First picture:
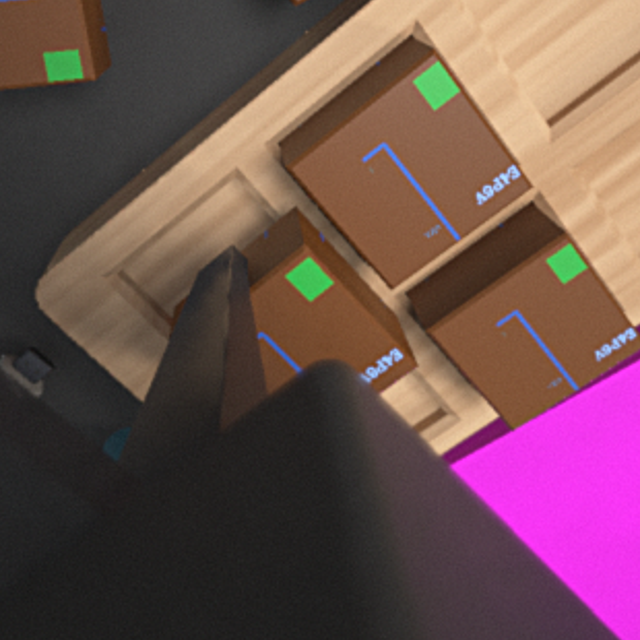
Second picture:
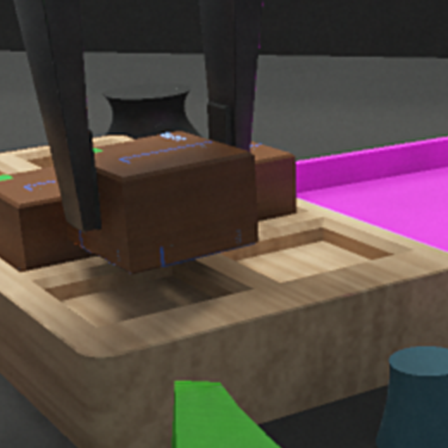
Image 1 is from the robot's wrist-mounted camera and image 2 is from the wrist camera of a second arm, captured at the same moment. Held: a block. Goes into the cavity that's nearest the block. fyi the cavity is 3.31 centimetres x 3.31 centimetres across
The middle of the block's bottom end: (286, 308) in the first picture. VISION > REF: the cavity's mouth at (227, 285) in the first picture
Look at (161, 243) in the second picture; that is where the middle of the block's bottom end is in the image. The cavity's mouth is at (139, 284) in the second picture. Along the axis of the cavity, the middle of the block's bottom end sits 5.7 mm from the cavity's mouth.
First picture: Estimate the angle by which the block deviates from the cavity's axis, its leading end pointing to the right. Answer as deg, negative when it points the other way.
0
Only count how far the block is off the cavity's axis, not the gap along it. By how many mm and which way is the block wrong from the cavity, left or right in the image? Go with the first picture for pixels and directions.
12.1 mm right
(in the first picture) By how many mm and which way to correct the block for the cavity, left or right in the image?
12.1 mm left
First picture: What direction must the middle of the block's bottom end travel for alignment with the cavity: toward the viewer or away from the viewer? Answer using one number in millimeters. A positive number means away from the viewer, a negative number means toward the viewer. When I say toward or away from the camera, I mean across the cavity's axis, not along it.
-3.4
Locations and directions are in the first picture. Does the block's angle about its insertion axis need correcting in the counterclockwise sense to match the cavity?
No.
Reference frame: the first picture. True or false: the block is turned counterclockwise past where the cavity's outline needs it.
True
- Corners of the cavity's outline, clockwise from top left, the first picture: (115, 277), (235, 179), (336, 292), (219, 379)
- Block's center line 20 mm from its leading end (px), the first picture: (293, 360)
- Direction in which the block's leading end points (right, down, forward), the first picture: [-0.04, -0.36, 0.93]
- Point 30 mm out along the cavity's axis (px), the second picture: (127, 149)
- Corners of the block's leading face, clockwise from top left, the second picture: (72, 242), (186, 216), (254, 244), (132, 274)
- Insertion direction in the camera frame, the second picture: [0.05, 0.91, 0.40]
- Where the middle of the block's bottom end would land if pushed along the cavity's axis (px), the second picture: (163, 267)
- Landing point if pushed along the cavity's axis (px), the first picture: (284, 296)
